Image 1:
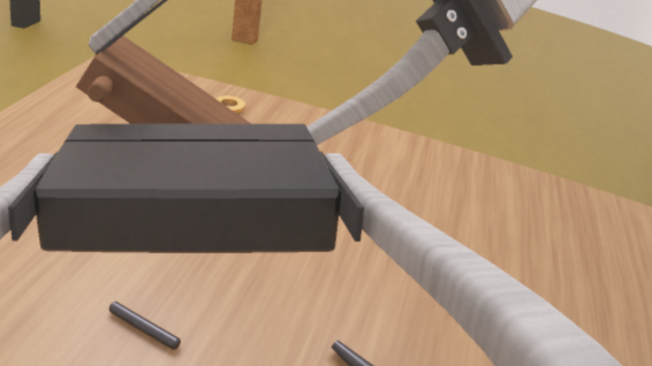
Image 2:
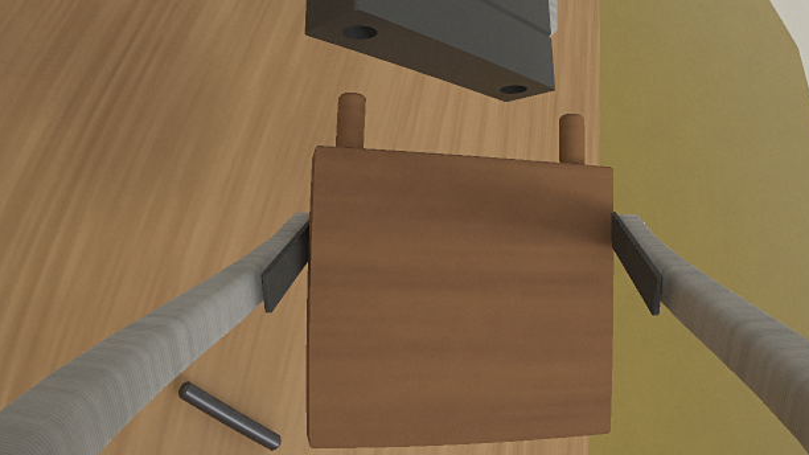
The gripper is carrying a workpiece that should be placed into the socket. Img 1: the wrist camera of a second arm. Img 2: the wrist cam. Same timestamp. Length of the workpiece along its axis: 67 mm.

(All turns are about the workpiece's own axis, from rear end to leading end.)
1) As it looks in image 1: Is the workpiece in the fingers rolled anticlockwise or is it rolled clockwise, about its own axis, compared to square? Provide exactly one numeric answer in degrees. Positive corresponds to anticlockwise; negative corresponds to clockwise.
17.3

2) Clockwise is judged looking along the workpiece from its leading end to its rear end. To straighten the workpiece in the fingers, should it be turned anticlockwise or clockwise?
Clockwise
